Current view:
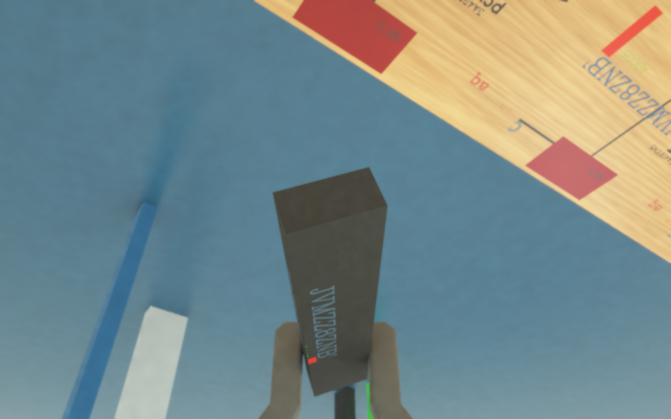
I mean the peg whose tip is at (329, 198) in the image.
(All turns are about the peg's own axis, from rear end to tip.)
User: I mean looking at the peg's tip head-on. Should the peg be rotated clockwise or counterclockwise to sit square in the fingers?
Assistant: Clockwise

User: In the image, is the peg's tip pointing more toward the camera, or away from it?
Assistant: Toward
